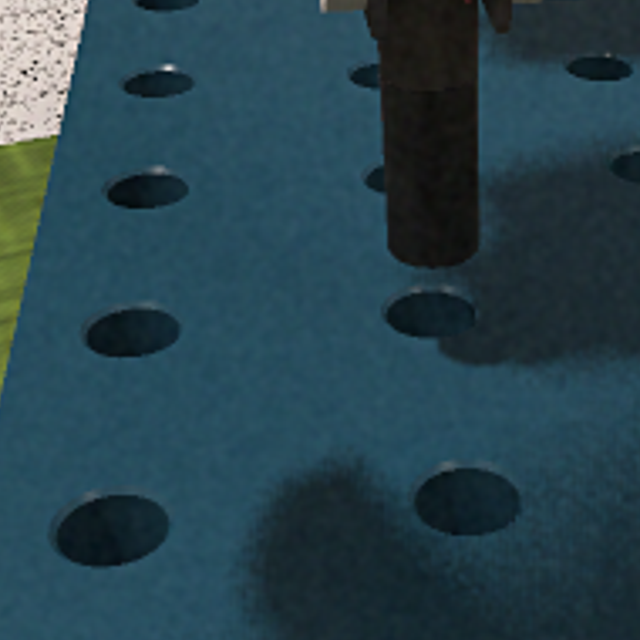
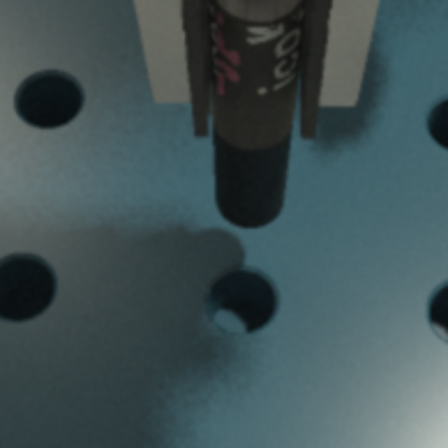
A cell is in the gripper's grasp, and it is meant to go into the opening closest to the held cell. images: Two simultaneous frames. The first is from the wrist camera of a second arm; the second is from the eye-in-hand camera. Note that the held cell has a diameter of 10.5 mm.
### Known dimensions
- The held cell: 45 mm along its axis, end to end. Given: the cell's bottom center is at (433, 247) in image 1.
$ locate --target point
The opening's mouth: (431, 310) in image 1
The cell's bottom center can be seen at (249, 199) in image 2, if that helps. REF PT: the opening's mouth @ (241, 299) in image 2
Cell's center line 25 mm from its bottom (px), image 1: (427, 40)
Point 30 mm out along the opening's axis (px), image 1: (429, 90)
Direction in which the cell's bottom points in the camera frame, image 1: [-0.02, 0.82, 0.57]
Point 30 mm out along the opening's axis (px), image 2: (240, 209)
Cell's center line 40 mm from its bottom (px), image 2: (256, 11)
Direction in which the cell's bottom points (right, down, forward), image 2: [-0.04, 0.31, 0.95]
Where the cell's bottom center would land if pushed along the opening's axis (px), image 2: (249, 244)
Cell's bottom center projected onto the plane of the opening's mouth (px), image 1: (434, 355)
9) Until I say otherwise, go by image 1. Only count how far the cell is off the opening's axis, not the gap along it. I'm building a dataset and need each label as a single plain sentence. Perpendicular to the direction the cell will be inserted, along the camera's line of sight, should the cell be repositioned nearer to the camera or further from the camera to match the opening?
It should be repositioned further from the camera.
